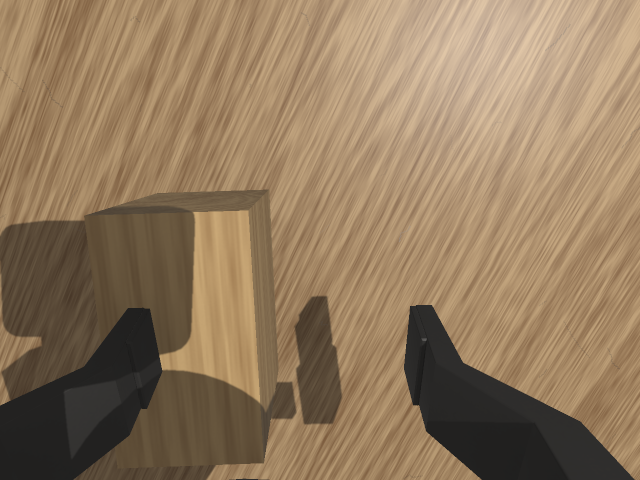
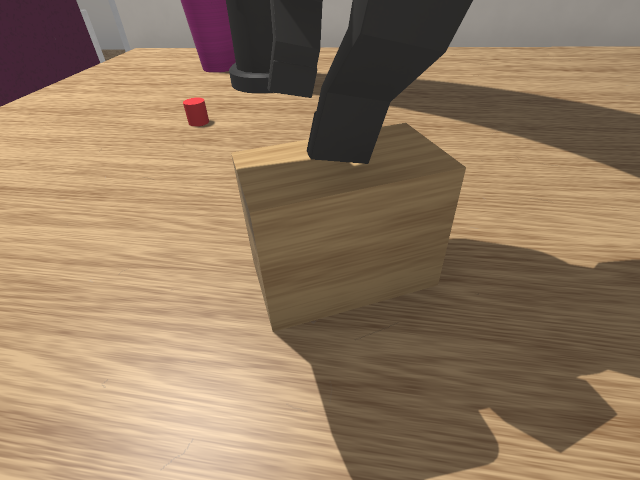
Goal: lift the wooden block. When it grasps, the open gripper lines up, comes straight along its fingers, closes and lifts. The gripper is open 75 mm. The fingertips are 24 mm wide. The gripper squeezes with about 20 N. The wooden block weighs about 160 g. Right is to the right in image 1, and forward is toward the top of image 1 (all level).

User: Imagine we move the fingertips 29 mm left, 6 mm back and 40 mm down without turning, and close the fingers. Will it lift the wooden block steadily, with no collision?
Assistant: Yes.

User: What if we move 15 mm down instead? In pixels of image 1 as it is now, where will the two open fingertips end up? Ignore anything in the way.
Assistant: [171, 322] and [397, 320]

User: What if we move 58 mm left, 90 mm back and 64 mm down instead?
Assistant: [91, 464] and [251, 462]
